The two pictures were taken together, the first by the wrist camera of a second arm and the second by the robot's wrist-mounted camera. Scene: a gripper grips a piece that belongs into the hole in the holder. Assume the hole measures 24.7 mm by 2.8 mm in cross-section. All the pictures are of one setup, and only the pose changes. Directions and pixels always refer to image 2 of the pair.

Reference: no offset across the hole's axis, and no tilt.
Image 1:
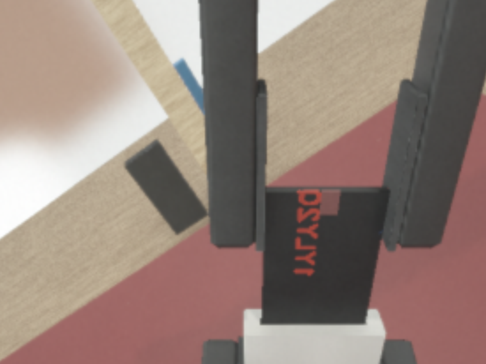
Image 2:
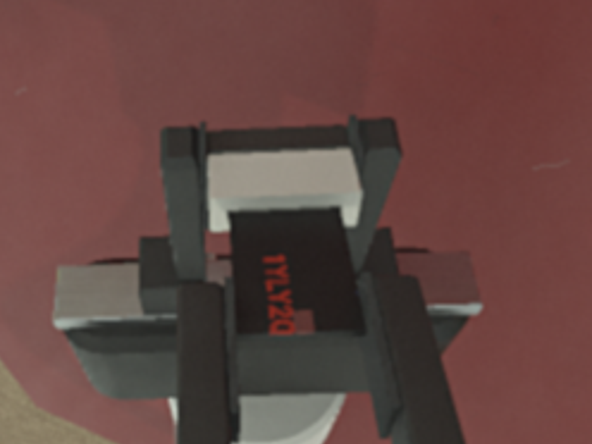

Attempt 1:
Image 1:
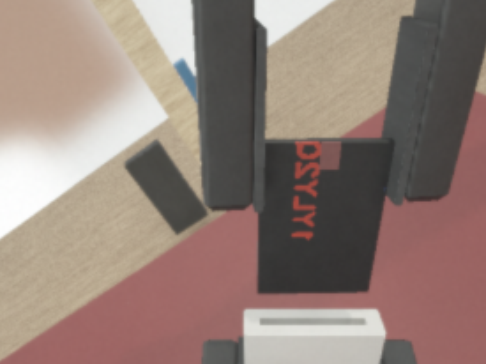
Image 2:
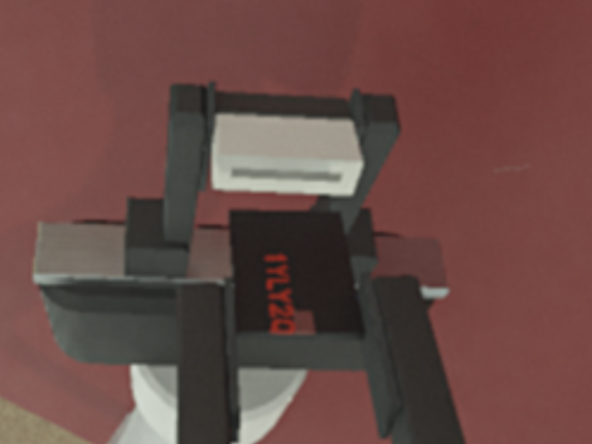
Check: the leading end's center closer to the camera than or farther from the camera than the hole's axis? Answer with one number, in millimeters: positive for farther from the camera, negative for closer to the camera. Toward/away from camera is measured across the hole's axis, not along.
1.6
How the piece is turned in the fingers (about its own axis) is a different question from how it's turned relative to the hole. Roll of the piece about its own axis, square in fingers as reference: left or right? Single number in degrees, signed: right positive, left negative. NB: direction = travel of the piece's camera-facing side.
5
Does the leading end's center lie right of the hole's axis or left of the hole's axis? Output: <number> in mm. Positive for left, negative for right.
1.7
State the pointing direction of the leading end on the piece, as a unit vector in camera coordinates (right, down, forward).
[-0.01, -0.77, 0.64]
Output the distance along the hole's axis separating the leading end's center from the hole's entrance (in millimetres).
9.7

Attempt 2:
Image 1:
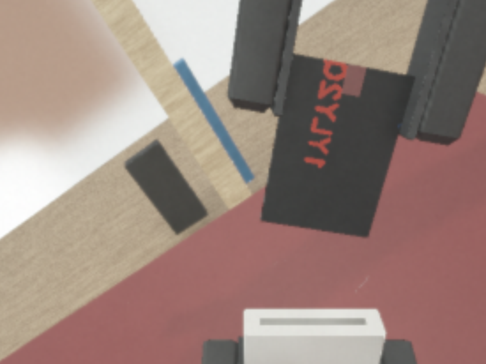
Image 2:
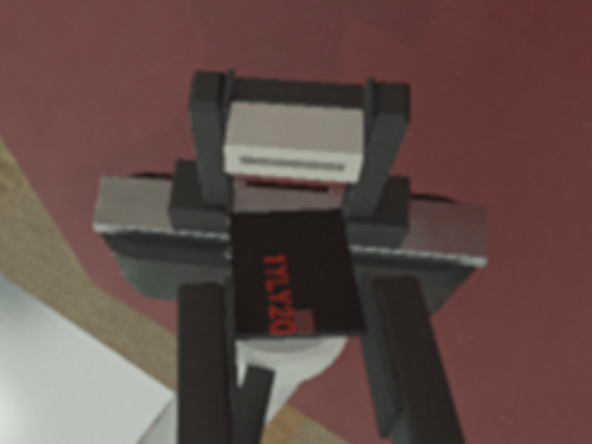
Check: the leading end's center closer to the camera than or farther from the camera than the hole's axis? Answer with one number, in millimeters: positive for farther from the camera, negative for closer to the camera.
-7.4
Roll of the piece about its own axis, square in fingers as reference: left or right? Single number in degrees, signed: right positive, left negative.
0
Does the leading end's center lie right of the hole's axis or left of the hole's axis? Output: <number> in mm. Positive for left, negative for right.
0.6
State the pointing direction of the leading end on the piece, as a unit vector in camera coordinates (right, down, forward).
[-0.01, -0.77, 0.64]
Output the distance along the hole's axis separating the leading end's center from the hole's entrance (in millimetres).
20.0

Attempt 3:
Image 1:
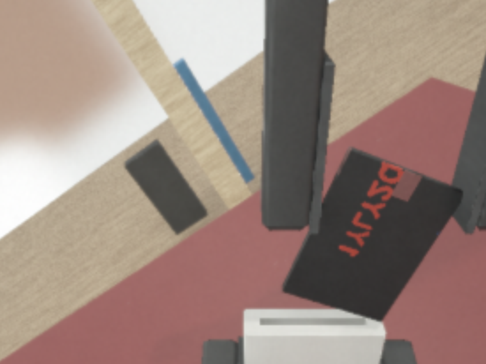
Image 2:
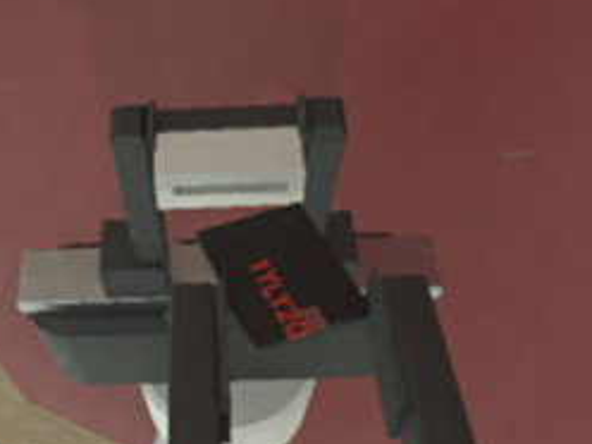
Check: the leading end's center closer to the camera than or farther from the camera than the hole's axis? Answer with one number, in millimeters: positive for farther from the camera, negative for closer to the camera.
2.8
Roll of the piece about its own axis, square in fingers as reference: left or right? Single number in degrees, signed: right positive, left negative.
0
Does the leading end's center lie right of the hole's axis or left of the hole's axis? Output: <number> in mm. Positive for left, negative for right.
-3.2
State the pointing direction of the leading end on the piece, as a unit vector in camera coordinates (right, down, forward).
[-0.35, -0.71, 0.62]
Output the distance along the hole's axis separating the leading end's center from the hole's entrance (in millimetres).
6.5
